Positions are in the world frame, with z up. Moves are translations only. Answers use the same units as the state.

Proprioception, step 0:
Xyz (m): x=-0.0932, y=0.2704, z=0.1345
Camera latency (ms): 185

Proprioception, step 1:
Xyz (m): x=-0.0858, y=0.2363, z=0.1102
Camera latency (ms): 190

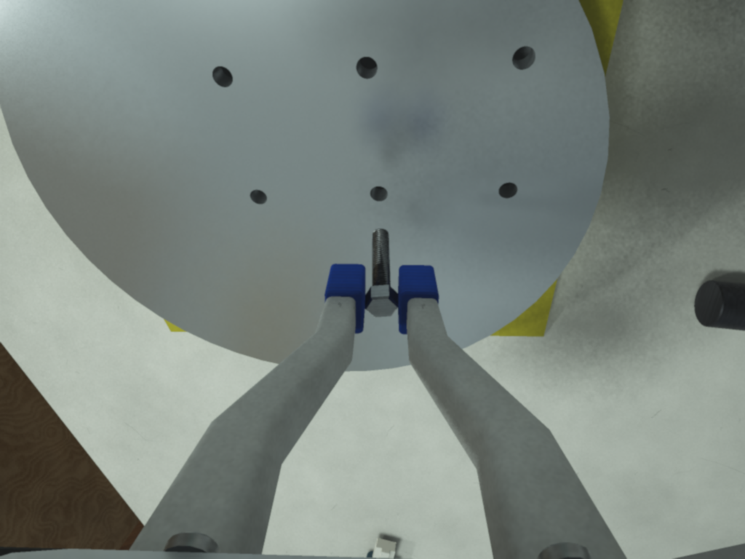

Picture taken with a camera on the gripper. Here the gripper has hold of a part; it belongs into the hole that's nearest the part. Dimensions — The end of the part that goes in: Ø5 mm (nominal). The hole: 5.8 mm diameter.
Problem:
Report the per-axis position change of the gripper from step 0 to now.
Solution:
x=0.0074, y=-0.0341, z=-0.0243
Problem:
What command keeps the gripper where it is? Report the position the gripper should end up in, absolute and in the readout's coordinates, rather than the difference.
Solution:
x=-0.0858, y=0.2363, z=0.1102
